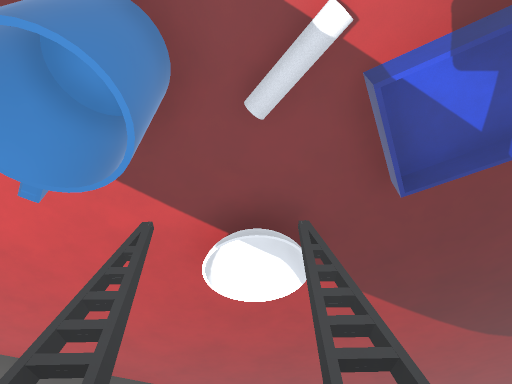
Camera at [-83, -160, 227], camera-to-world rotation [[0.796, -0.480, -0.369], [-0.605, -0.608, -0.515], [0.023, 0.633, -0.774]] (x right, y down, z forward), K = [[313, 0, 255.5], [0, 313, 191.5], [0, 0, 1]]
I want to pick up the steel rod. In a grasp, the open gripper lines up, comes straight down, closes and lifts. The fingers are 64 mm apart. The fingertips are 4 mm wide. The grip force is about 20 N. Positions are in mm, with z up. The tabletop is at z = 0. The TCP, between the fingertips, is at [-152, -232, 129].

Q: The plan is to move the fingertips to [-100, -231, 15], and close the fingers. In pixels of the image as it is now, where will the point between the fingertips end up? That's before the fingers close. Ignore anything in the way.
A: [293, 66]

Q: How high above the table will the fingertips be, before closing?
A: 15 mm

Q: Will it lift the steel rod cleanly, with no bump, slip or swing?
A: No
